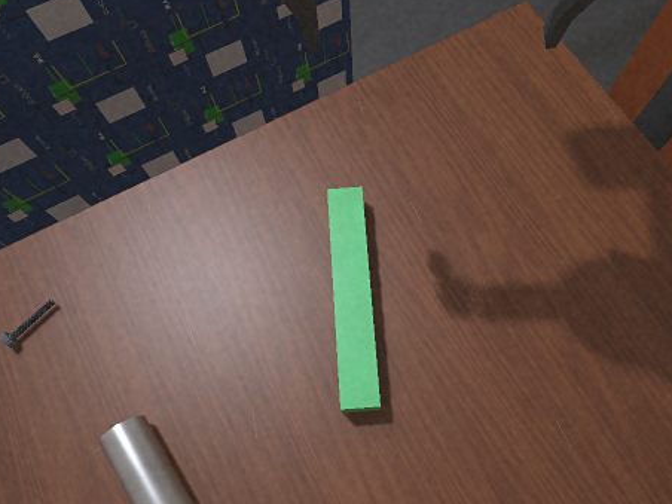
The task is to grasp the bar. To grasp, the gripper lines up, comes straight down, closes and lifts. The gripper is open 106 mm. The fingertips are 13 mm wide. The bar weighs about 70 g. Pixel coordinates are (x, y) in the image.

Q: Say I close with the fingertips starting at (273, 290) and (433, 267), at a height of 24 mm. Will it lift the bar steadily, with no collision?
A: No
